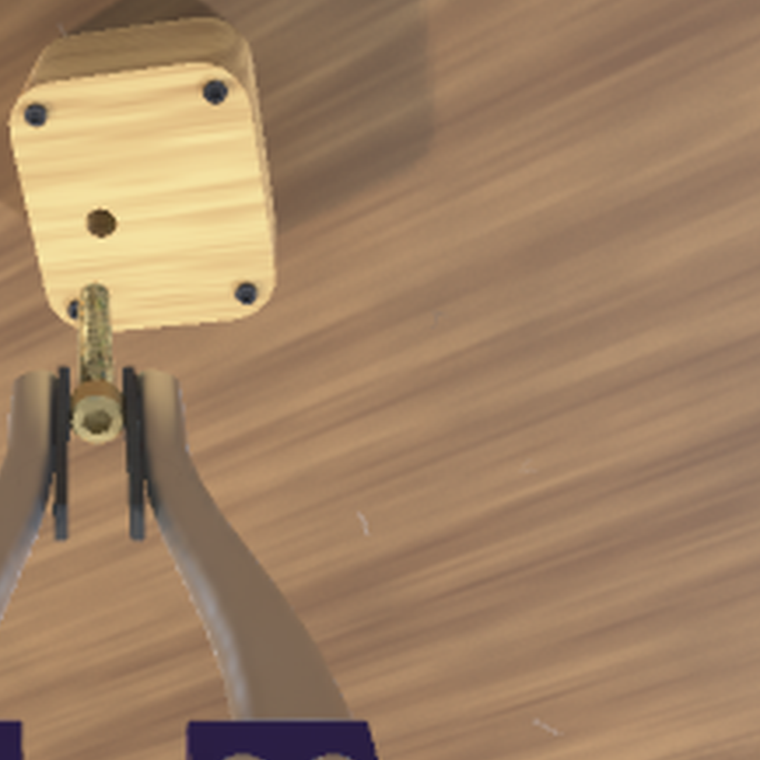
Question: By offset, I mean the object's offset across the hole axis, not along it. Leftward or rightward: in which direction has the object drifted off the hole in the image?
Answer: Rightward
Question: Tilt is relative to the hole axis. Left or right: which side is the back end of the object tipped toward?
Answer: Right
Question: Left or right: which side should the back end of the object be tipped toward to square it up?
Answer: Left
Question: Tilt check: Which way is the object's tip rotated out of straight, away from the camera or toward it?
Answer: The tip is rotated 3° away from the camera.
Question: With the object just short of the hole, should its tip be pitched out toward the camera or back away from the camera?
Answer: Out toward the camera
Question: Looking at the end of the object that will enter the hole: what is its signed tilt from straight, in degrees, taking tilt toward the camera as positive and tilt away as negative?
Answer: -3°
